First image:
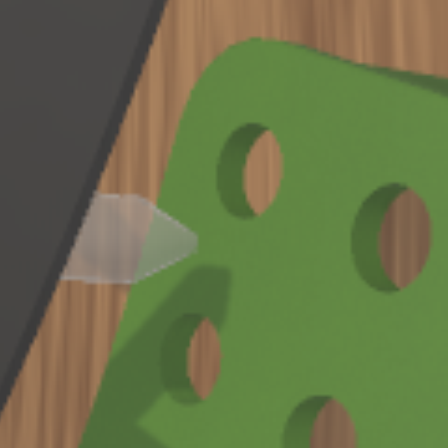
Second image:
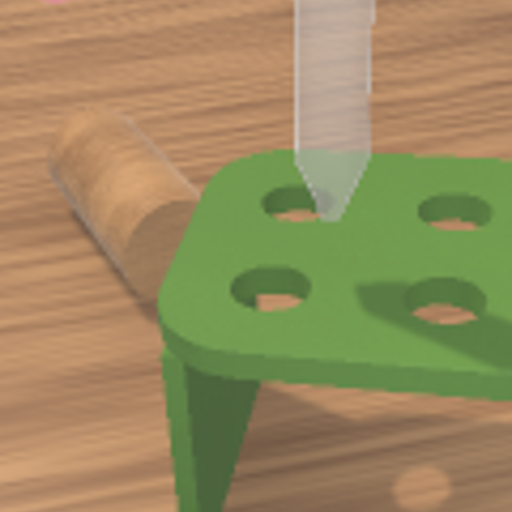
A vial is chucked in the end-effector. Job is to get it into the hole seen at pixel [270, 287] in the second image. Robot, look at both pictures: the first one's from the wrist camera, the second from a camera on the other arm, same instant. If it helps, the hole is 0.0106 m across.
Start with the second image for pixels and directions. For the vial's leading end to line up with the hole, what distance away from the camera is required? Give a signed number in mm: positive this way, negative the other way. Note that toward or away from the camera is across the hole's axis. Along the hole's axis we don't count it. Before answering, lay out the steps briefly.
The second image: tip at (331, 217), hole at (270, 287)
The first image: tip at (191, 243), hole at (248, 171)
Let g be the gap along the axis, d the offset away from the second image's camera, and s the offset to the right in the second image
s ≈ 7.9 mm
In the second image it looks 8.5 mm out along the axis: 0.84 g + 0.55 d - 0.02 s = 8.5
In the first image it looks 5.0 mm out along the axis: 0.73 g - 0.68 d + 0.05 s = 5.0
Solving: g = 8.7 mm, d = 2.5 mm
Final answer: -2.5
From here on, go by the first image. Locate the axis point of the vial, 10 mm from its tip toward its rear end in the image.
(115, 238)
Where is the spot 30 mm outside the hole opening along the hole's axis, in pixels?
(24, 147)
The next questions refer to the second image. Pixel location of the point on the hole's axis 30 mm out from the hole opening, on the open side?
(262, 63)
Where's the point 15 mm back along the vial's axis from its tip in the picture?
(332, 105)
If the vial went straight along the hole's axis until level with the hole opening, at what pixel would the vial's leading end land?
(331, 275)
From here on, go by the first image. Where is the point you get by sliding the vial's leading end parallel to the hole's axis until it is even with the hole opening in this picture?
(250, 246)
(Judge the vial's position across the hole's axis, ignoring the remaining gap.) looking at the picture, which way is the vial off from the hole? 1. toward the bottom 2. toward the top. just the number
1
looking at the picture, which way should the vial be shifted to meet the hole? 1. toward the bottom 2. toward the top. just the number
2
